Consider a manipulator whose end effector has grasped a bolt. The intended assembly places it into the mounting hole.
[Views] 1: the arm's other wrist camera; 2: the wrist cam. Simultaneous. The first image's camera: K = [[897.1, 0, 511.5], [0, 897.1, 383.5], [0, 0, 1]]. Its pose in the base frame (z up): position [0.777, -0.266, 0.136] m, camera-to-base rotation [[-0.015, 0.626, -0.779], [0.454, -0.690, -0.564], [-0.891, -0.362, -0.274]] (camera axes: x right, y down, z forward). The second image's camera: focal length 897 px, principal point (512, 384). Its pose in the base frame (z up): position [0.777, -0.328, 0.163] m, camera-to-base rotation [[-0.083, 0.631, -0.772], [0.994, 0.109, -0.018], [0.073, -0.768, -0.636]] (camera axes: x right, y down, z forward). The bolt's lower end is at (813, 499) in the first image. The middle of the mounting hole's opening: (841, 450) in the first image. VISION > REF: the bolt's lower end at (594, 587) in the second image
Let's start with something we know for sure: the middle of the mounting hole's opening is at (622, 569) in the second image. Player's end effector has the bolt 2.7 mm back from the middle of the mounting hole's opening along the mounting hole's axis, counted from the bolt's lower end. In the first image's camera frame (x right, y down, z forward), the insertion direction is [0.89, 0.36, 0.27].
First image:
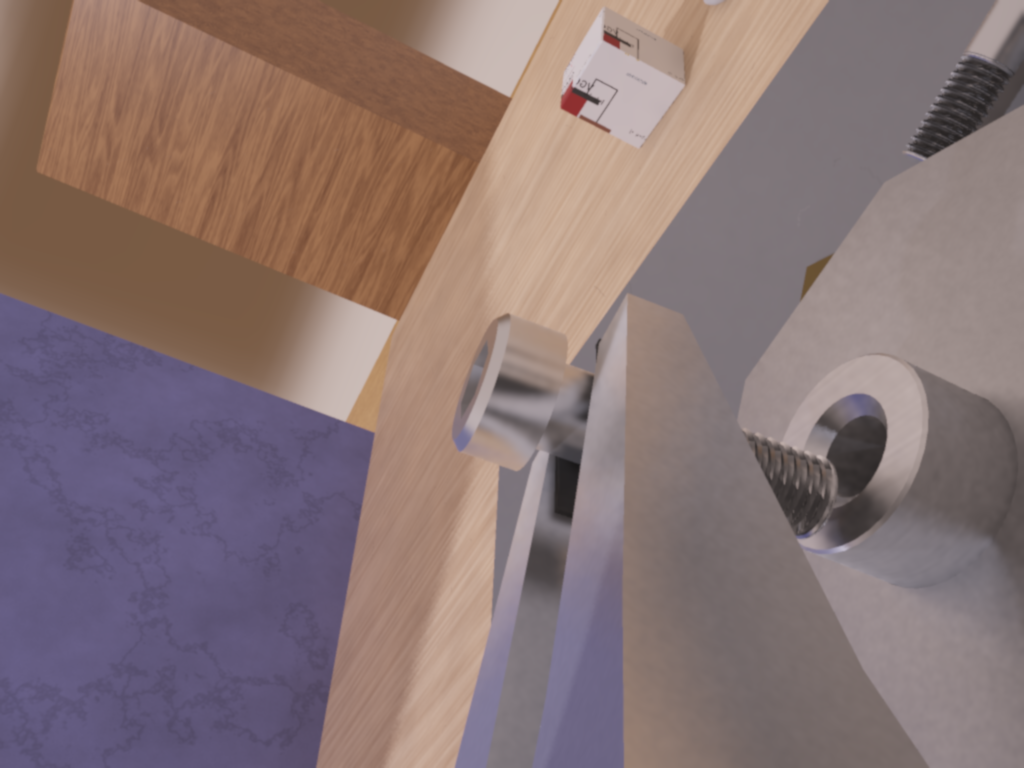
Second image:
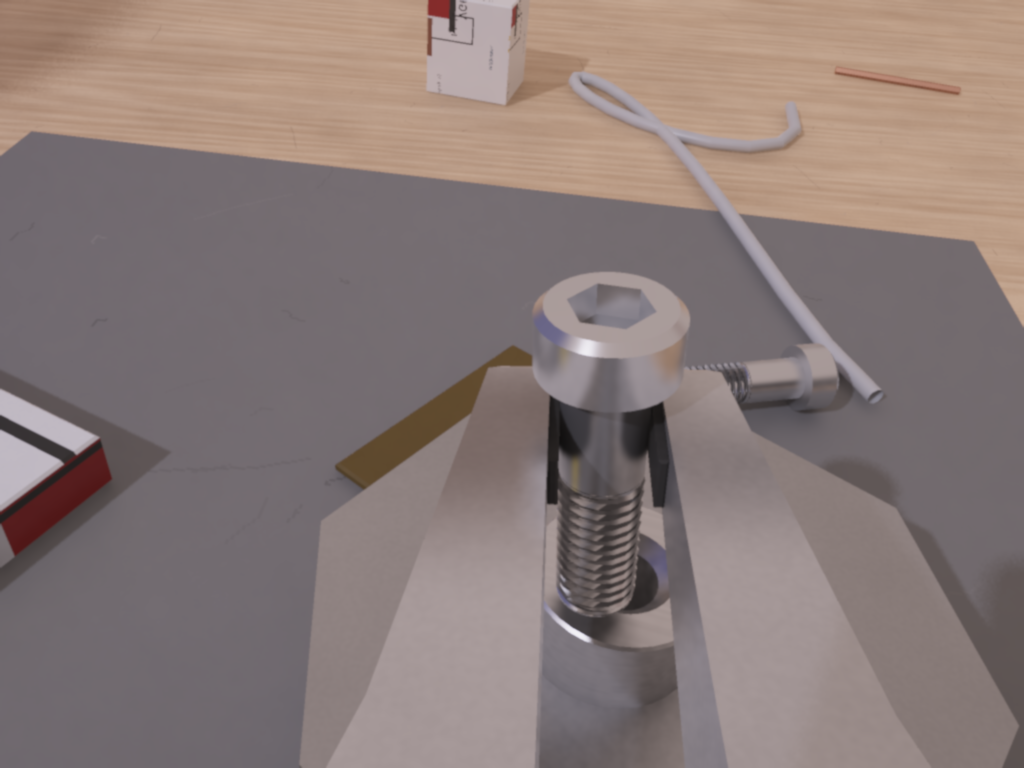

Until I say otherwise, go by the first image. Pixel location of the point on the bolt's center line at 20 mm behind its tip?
(654, 442)

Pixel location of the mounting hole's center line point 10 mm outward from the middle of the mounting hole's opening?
(771, 420)

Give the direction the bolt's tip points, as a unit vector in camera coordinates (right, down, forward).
[0.93, 0.33, 0.18]

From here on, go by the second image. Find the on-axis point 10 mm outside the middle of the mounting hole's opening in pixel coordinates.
(634, 518)

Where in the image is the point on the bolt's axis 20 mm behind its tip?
(601, 467)

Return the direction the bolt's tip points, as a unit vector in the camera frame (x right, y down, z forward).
[0.01, 0.81, 0.59]

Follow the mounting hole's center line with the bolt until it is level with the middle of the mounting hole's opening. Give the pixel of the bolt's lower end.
(591, 600)

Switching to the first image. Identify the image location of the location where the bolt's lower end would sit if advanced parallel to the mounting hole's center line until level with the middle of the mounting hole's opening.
(831, 506)

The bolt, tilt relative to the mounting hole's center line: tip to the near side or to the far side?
near side

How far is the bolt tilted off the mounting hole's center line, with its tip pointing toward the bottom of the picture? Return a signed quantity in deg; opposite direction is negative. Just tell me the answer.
-3

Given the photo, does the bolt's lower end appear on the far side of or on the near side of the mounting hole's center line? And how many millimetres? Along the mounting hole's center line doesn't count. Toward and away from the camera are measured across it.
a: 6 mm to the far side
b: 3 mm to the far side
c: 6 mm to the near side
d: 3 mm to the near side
d

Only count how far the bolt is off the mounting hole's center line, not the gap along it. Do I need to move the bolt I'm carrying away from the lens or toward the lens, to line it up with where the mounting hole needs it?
I need to move it away from the lens.

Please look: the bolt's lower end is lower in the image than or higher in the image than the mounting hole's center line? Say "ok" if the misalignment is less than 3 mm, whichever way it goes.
lower
